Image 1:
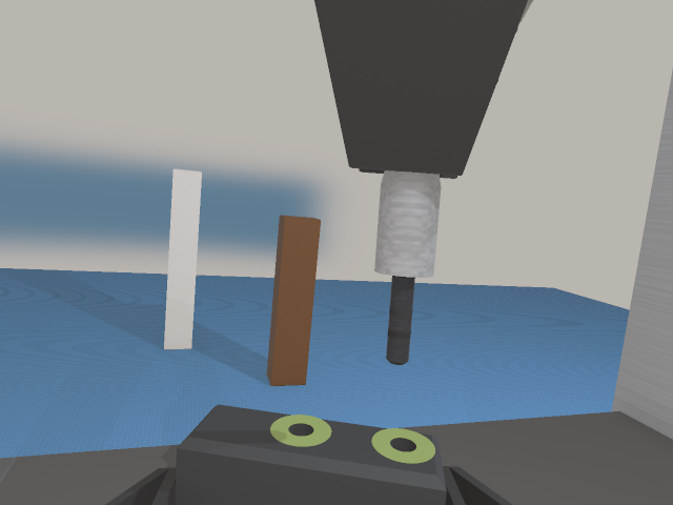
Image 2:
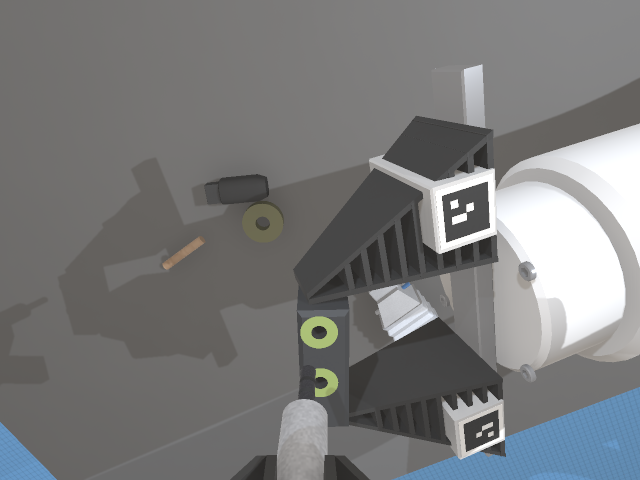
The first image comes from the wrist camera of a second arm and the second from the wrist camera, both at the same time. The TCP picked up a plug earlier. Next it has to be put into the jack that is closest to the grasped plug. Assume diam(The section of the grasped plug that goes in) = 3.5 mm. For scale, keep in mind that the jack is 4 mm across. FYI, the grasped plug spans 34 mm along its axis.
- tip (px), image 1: [397, 362]
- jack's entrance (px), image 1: [403, 444]
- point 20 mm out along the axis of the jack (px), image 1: [415, 316]
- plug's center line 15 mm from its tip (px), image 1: [404, 266]
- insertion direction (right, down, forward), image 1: [-0.07, 0.99, 0.11]
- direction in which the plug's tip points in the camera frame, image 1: [-0.06, 0.99, 0.08]
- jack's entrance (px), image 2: [319, 332]
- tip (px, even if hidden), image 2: [308, 369]
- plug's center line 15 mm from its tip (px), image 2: [304, 420]
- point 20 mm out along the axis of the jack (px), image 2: [320, 387]
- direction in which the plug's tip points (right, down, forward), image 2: [0.03, -0.38, 0.92]
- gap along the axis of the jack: 11.8 mm
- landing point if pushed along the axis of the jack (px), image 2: [309, 339]
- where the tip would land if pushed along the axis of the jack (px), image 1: [390, 434]
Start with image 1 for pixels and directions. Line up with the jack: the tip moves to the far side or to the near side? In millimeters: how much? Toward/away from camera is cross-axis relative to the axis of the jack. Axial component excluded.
near side, 2.5 mm
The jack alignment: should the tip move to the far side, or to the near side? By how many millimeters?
near side, 2.5 mm
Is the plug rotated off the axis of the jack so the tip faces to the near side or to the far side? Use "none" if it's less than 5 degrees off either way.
none
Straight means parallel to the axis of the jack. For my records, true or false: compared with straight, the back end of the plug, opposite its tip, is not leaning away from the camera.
False
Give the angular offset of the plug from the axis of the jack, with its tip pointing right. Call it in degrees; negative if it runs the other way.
1
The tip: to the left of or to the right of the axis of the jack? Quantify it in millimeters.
left, 2.1 mm
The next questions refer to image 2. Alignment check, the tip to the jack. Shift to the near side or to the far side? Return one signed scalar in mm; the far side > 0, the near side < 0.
-2.1
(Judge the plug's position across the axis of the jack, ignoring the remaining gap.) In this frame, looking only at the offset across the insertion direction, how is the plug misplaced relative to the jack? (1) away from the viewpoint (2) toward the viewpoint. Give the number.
1
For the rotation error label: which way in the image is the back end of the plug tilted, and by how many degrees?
Left, 2°
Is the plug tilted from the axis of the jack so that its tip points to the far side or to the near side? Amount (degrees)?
near side, 1 degree
